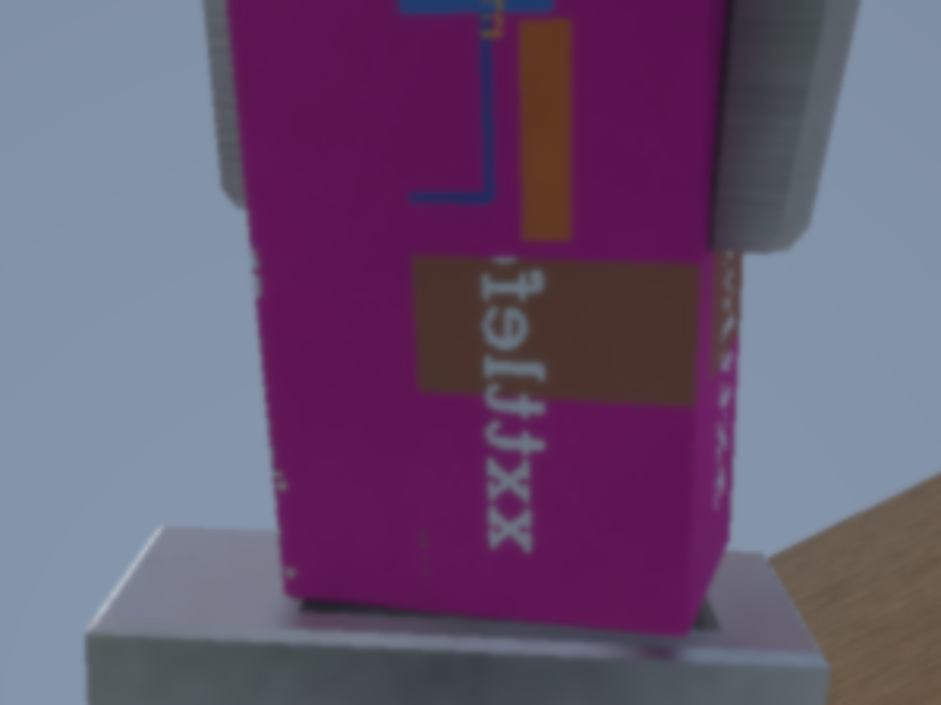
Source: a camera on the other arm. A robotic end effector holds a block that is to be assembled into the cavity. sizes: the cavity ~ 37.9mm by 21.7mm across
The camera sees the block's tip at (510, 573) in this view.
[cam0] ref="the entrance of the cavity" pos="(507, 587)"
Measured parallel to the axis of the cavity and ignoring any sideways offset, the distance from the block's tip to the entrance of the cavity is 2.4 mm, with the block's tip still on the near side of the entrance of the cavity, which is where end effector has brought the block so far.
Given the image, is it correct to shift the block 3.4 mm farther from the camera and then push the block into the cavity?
No. Tilt the block's rear end 4.4° right and 8.3° farther from the camera, pivoting on its tip. Turn it 16.7° counterclockwise, as seen from its rear end. Then make that move, and guide it straight in.
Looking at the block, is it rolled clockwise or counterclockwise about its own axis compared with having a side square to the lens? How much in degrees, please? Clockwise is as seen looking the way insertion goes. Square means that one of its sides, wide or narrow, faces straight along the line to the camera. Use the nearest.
16.5° clockwise
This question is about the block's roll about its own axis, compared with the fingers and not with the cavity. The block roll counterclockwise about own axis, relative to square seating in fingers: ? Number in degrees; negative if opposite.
11.5
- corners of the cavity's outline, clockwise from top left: (319, 548), (693, 565), (721, 631), (298, 612)
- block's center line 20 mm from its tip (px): (505, 362)
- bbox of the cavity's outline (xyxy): [298, 548, 721, 631]
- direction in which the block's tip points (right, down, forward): [0.06, 0.86, 0.50]
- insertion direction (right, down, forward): [-0.03, 0.93, 0.38]
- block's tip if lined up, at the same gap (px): (509, 563)
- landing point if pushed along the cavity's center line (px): (509, 597)
